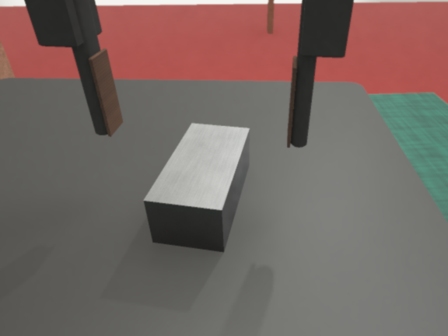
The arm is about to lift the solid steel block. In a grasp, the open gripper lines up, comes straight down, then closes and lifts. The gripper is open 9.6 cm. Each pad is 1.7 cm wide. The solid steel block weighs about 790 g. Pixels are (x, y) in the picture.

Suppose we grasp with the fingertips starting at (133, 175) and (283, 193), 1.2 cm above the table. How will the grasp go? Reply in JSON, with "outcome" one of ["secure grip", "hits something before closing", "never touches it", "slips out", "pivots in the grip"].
{"outcome": "secure grip"}
